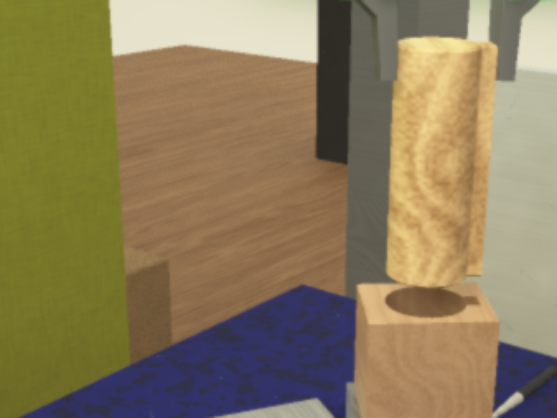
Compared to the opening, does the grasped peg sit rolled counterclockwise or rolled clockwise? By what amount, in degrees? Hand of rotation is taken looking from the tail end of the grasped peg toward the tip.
0 deg
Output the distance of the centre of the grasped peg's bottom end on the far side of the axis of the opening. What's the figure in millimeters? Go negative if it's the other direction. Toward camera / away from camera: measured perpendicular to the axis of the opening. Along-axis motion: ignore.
0
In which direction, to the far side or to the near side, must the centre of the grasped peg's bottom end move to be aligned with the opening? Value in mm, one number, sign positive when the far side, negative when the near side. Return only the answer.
0
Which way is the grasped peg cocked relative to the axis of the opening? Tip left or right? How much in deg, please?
0 deg
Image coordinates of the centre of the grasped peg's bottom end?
(426, 274)
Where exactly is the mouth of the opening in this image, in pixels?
(425, 301)
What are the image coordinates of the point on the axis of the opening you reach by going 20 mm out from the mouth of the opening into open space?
(427, 262)
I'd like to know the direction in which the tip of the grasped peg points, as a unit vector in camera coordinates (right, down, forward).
[-0.02, 0.94, 0.35]
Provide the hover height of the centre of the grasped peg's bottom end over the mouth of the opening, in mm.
14
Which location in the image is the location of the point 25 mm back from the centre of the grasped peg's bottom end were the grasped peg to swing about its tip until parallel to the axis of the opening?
(429, 224)
